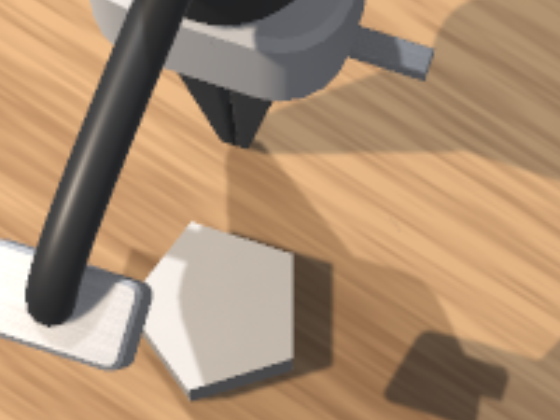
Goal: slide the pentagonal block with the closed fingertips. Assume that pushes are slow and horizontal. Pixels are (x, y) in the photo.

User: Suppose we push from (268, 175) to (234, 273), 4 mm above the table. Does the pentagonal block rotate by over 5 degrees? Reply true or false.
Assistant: false
